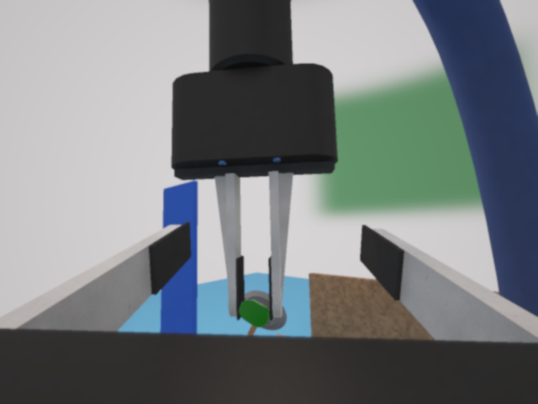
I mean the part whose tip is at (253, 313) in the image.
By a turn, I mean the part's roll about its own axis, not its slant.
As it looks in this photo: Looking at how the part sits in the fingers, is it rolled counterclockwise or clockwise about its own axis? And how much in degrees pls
29° clockwise
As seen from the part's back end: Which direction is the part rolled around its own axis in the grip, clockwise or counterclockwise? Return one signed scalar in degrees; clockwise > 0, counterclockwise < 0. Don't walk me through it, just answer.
-29
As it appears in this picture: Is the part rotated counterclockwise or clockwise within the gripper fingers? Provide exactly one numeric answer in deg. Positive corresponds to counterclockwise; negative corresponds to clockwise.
-29
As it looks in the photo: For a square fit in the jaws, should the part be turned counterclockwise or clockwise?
counterclockwise
